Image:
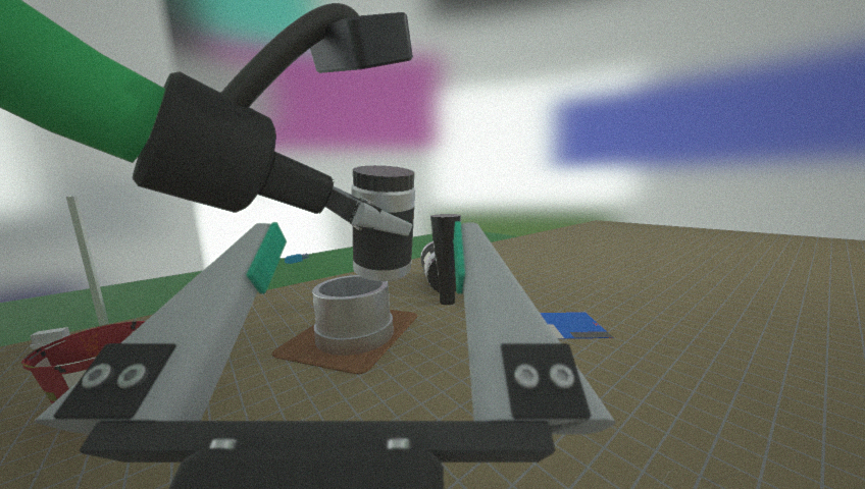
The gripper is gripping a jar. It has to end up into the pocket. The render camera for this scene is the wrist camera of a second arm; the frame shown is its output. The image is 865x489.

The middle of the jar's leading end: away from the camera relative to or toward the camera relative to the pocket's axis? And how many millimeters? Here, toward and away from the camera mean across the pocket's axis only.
Unclear from this view: probably between 6.0 mm away and 19.0 mm away. A closer look or another angle would help.
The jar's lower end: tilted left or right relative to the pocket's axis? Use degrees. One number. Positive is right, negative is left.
-3
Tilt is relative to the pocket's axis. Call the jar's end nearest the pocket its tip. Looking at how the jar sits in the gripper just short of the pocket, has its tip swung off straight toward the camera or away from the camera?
Its tip has swung 12° away from the camera.
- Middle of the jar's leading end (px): (382, 268)
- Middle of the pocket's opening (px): (351, 285)
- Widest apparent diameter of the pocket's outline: 64 px
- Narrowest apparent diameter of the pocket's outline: 19 px
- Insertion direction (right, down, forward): [0.03, 0.98, 0.20]
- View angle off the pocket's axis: 72°
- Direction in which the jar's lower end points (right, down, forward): [-0.08, 0.92, 0.39]
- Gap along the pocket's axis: 11.2 mm
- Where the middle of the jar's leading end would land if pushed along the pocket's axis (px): (383, 279)
